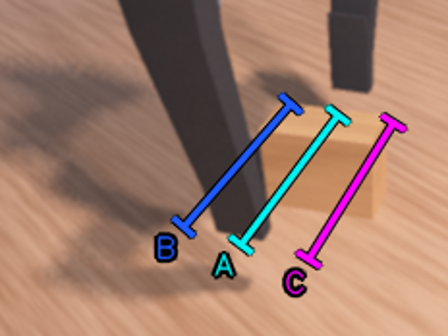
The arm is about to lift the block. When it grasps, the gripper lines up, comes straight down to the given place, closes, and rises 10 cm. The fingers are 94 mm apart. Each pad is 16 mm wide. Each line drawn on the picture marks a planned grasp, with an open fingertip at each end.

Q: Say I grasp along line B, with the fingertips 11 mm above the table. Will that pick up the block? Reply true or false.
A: false
